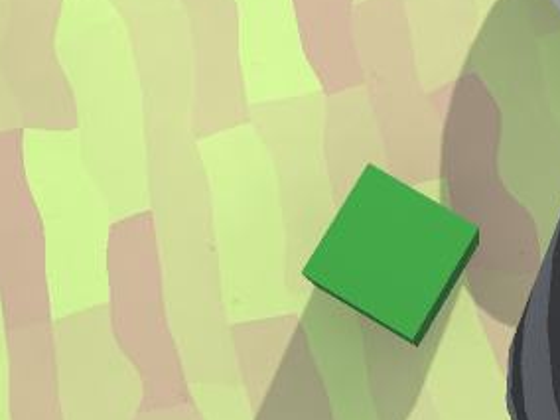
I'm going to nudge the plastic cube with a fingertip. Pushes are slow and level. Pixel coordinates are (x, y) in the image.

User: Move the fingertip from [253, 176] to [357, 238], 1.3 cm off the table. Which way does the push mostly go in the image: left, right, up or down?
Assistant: right

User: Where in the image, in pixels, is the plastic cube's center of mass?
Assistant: [393, 257]

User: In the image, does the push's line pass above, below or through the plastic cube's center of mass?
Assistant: Through it

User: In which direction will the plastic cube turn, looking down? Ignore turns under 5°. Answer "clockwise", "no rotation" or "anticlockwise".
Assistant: no rotation
